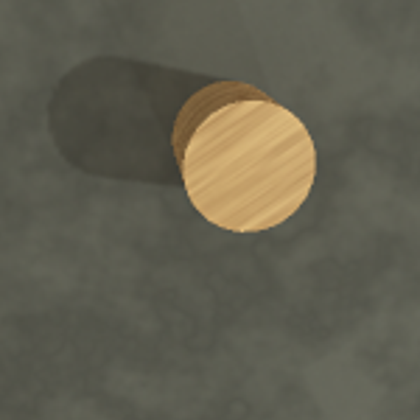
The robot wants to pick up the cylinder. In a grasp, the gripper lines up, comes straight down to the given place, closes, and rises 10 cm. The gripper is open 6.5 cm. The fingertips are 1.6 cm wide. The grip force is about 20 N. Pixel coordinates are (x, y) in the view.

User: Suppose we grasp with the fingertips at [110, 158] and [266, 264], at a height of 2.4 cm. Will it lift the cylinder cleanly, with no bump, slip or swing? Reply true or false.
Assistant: false
